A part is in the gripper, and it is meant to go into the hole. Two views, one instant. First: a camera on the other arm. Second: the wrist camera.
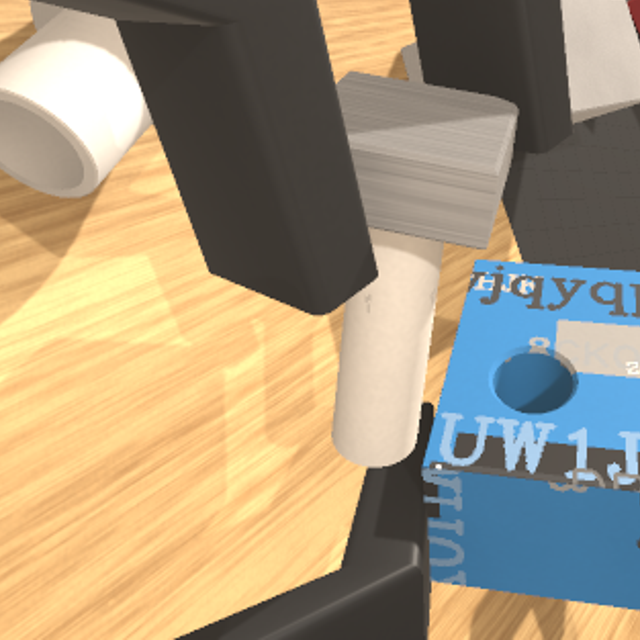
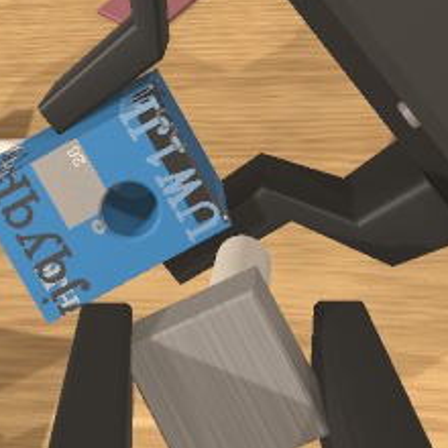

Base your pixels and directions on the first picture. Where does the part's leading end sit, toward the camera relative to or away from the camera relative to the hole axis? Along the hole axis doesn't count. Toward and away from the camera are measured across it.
Toward
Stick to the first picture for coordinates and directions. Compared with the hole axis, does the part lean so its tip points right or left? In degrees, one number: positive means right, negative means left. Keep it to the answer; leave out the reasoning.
-9.6
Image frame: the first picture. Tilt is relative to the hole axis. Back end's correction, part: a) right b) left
b
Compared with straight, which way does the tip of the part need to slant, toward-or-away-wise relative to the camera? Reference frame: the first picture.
Away from the camera
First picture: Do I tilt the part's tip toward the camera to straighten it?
No.
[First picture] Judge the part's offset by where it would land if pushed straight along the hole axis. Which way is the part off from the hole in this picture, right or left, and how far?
Left, 21 mm
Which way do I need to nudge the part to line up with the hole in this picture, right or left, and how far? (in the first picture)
Right, 21 mm
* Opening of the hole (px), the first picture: x=533, y=378
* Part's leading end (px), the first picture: x=374, y=433
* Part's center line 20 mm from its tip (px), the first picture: x=392, y=289
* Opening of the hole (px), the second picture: x=130, y=211
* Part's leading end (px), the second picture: x=243, y=262
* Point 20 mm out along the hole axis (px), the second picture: x=126, y=263
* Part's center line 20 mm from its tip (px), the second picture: x=234, y=315
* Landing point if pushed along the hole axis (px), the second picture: x=241, y=254
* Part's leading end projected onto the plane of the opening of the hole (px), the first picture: x=376, y=453
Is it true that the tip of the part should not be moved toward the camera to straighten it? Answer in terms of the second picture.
No
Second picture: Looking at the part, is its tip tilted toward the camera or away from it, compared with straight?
away
